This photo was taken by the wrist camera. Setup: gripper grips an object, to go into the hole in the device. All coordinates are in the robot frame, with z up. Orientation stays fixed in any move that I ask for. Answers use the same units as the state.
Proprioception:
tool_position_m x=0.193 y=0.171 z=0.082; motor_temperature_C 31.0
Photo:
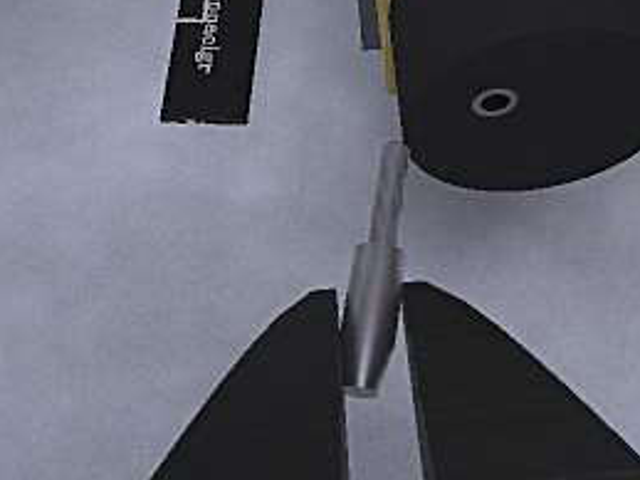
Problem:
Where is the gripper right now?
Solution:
x=0.193 y=0.171 z=0.082
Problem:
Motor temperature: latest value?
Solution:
31.0 C
